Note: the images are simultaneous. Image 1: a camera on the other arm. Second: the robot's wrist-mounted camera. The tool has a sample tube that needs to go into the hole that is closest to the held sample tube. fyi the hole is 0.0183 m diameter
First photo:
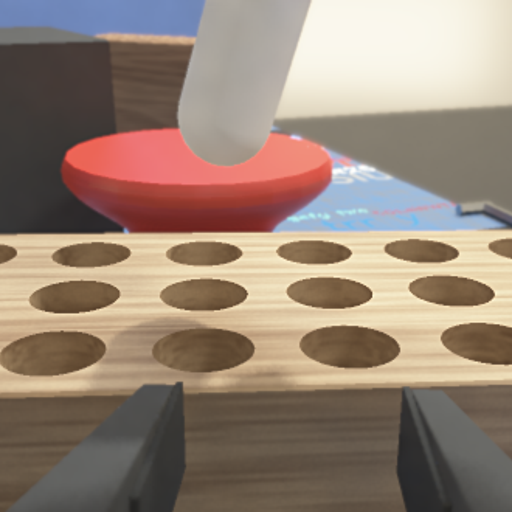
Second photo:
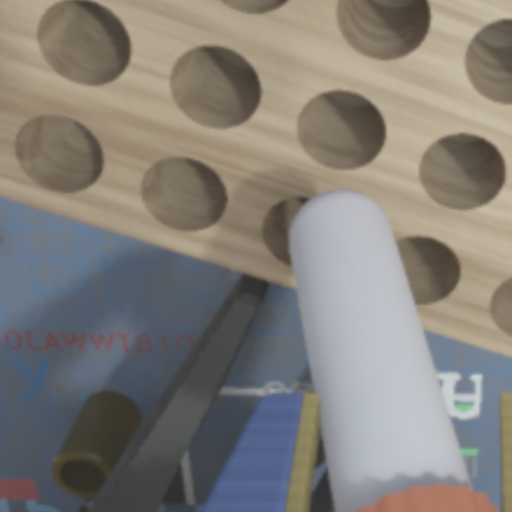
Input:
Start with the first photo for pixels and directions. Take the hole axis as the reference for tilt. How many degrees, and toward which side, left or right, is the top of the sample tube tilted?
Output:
17 degrees, right
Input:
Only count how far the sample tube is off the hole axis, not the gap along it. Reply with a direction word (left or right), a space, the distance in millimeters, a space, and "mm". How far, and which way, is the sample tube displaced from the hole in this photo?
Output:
right 2.4 mm
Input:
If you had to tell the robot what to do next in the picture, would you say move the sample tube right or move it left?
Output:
I'd say move it left.
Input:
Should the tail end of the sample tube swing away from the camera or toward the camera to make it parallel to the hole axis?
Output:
away
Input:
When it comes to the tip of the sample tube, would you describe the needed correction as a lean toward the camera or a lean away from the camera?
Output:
Toward
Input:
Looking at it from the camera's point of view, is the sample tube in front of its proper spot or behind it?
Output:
front
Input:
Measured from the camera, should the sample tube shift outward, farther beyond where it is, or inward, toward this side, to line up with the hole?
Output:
Outward
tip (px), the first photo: (212,162)
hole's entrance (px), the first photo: (204,294)
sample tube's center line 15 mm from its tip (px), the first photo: (235,83)
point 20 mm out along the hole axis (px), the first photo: (201,199)
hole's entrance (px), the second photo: (341,131)
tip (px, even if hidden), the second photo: (333,209)
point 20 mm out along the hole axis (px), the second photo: (328,178)
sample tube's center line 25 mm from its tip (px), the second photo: (357,306)
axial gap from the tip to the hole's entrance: 27.5 mm
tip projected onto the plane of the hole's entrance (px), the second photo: (350,140)
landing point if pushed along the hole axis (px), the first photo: (215,296)
